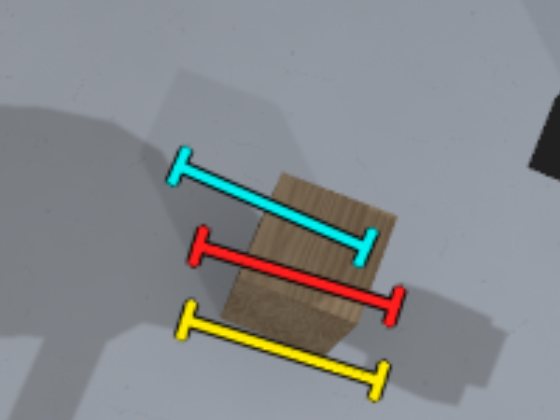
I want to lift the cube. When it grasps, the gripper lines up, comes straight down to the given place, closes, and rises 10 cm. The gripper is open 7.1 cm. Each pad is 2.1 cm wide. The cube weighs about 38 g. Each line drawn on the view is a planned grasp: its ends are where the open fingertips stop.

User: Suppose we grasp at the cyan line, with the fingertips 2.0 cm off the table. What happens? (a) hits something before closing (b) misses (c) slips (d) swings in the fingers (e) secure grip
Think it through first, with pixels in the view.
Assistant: Open fingertips: (179, 166) and (365, 247)
Way in: a finger hits the cube at (376, 249).
Answer: a
